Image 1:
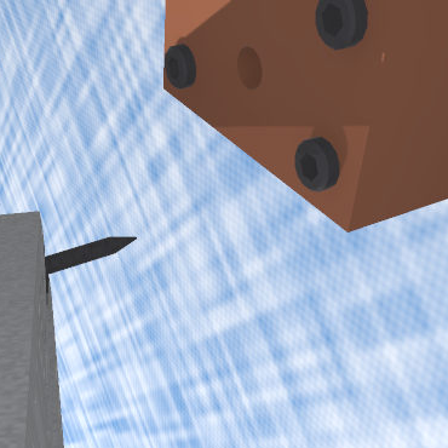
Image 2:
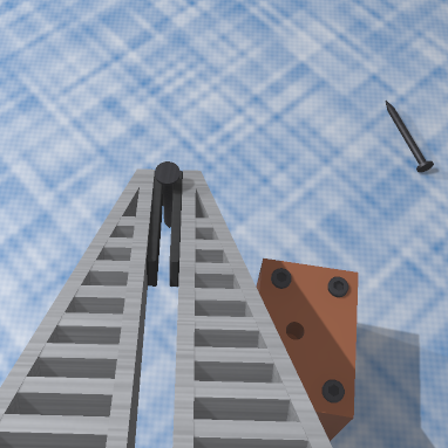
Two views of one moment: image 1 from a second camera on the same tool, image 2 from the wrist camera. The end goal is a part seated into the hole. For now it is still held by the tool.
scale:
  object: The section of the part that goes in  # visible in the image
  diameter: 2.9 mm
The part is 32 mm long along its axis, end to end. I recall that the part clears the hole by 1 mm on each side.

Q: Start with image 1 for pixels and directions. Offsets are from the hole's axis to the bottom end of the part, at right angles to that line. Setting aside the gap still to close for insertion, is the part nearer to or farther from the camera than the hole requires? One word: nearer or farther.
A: farther

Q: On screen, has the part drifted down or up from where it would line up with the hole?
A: Down

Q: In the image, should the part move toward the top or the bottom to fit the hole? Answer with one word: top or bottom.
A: top

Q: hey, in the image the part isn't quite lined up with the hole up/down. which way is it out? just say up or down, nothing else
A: down
